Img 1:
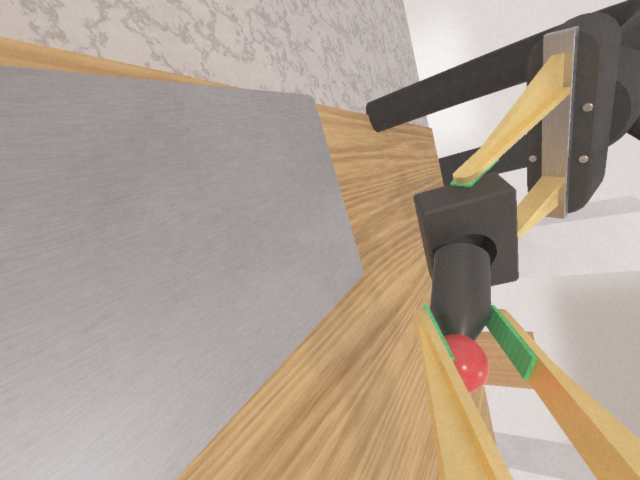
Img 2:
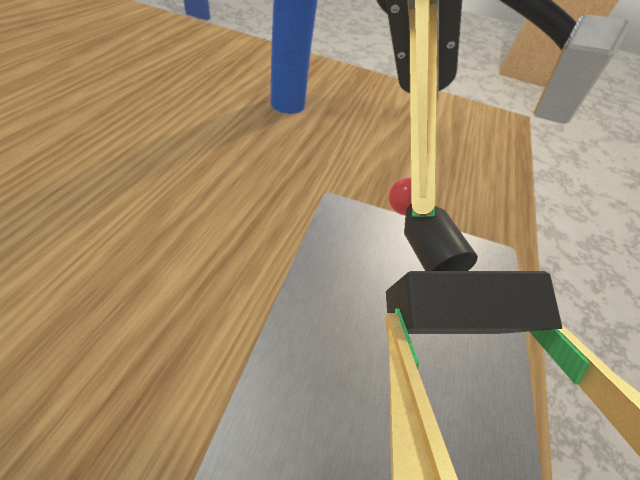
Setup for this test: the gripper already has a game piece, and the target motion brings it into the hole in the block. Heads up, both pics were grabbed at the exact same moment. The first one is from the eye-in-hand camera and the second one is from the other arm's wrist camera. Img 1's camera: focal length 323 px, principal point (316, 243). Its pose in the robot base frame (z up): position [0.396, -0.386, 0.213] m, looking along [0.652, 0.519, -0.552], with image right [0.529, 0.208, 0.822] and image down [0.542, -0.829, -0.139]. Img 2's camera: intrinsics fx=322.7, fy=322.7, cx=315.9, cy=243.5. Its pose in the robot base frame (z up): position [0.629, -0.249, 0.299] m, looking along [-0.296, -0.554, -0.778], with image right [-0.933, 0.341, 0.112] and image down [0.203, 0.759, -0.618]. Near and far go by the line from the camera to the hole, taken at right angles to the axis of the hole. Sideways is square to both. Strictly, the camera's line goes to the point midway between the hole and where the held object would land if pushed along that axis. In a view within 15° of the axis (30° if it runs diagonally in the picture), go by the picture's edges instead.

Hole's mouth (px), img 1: (469, 256)
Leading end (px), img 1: (461, 257)
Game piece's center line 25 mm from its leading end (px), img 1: (459, 306)
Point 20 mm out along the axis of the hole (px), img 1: (485, 283)
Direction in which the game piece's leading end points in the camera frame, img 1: [0.28, -0.78, 0.56]
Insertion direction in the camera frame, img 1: [0.05, -0.54, 0.84]
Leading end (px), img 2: (453, 268)
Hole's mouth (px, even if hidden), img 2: (447, 282)
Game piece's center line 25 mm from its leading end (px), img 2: (428, 228)
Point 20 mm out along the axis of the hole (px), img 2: (441, 238)
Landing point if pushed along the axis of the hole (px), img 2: (456, 284)
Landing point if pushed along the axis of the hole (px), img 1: (456, 249)
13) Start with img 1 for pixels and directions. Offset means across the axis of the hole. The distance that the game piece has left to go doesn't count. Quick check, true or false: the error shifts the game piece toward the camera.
True
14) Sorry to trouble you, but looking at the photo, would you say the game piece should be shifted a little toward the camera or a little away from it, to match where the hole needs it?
away
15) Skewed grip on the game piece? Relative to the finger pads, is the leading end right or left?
Right
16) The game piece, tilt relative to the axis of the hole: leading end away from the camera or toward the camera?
Toward
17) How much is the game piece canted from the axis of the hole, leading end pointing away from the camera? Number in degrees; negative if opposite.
-10
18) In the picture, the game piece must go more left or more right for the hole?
More right
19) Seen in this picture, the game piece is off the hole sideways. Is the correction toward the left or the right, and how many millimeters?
Toward the right, 3 mm
